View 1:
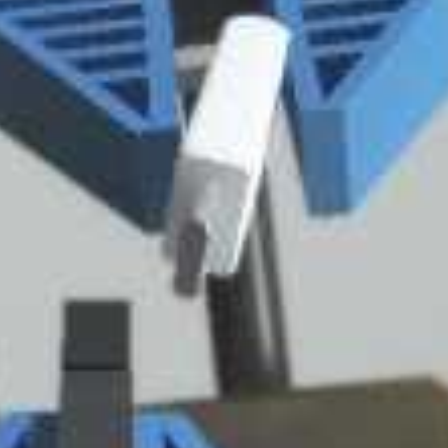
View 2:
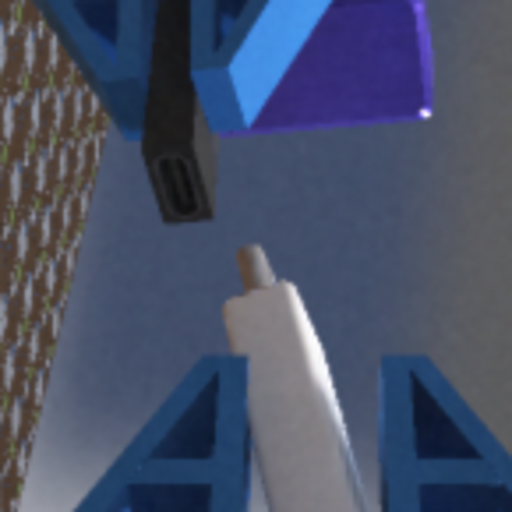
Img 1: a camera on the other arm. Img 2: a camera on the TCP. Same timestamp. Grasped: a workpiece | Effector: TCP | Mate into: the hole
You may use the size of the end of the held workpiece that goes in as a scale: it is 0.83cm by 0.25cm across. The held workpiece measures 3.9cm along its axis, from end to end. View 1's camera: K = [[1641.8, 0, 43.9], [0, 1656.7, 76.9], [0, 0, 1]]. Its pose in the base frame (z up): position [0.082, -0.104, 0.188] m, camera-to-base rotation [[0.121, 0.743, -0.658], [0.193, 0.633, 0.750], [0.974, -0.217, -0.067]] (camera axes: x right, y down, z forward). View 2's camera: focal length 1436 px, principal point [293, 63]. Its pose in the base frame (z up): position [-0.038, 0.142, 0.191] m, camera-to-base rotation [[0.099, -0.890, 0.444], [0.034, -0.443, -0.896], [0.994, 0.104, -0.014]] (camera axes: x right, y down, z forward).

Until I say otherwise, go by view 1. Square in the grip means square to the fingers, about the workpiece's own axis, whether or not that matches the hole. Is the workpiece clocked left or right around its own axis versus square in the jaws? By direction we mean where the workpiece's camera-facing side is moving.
Right
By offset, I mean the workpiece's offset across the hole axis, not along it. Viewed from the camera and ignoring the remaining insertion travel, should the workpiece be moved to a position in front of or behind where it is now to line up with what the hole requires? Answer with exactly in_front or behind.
behind
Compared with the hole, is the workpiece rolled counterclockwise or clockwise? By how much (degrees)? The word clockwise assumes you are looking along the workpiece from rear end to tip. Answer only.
Counterclockwise, 7°
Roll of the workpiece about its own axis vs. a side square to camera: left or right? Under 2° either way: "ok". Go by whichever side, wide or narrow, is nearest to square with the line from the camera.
Left
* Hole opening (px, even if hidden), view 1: [96, 357]
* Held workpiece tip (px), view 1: [191, 261]
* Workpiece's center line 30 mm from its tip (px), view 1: [244, 92]
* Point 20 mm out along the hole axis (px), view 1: [98, 218]
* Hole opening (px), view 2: [178, 185]
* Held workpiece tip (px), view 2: [257, 270]
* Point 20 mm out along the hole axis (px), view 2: [164, 348]
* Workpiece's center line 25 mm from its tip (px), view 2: [316, 494]
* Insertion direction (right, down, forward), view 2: [0.00, -0.67, 0.75]
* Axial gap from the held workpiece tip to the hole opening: 10 mm
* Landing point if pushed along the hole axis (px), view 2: [259, 194]
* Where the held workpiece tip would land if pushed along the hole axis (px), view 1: [196, 333]
